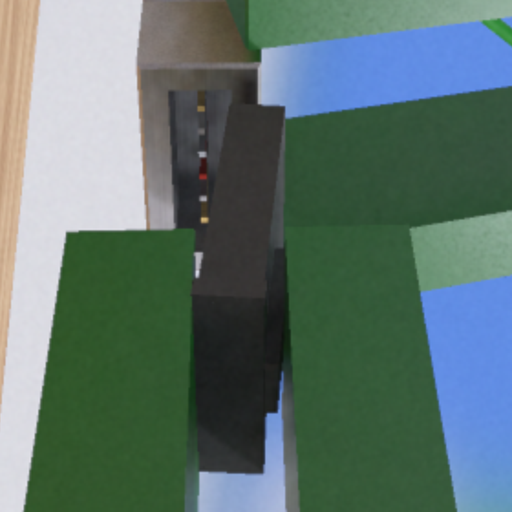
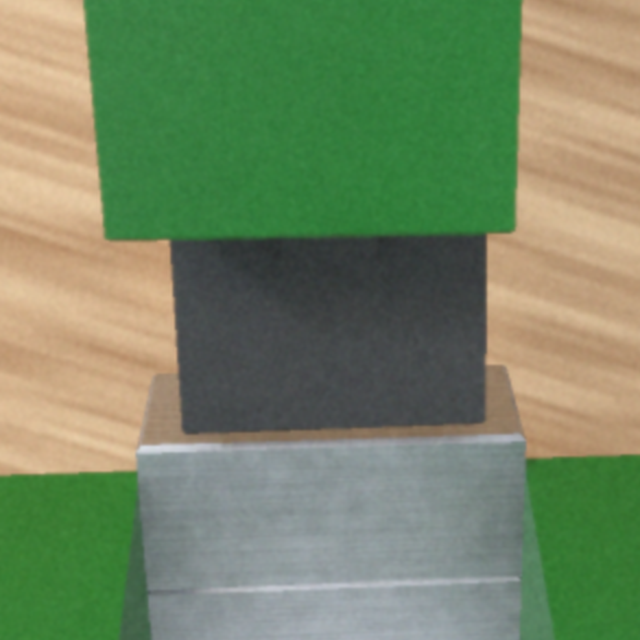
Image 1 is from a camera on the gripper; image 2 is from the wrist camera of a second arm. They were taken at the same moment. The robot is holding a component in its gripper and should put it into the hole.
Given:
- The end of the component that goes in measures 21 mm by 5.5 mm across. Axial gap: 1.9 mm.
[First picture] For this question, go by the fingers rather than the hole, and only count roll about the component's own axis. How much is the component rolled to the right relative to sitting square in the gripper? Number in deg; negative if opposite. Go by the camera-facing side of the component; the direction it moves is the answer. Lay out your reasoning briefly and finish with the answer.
Across its leading end, its midline runs from [231, 182] to [284, 185]
Square in the fingers, that would run from [231, 182] to [284, 185]
So it's rolled about 0°
=> 0

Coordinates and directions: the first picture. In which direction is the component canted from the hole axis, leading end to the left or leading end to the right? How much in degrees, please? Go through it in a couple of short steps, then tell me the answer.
Leading end at [257, 184]
20 mm back along its center line: [237, 327]
If it were straight, that would be at [261, 326]
The difference has a component of 23.5 px to the left
At about 11.09 px/mm, that's 23.5 / 11.09 = 2.1 mm
Its back end leans asin(2.1 / 20) = 6° that way, so its leading end points to the right
=> Right, 6 degrees

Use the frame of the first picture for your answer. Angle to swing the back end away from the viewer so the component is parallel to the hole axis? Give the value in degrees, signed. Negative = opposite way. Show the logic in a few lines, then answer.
If it were straight, the component would be seen about 40° from end-on
It's seen about 41° from end-on
Its back end leans 41 - 40 = 1° away from the viewer, so its leading end points toward the viewer
=> -1

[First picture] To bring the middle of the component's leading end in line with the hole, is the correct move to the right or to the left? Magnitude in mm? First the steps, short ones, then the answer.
Leading end at [257, 184], hole at [202, 175]
Gap along the axis ≈ 1.9 mm
Pushed straight in, it lands at [257, 172]
Its miss has a component of 55.1 px to the right
Scale that way ≈ 9.65 px/mm
Offset = 55.1 / 9.65 = 5.7 mm
=> Left, 5.7 mm
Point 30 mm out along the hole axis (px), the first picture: [196, 400]
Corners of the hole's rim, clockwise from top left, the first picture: [167, 90], [231, 89], [233, 251], [175, 253]
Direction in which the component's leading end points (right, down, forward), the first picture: [0.02, -0.58, 0.82]
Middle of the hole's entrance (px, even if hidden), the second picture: [331, 402]
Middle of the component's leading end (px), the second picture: [335, 416]
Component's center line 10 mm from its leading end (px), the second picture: [330, 281]
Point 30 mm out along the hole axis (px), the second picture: [321, 2]
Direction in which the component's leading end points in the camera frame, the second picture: [0.00, 0.95, 0.32]
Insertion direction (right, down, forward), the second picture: [-0.01, 0.91, 0.42]
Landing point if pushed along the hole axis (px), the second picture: [335, 439]

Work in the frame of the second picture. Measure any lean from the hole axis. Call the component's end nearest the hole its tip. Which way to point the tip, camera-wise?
Away from the camera.
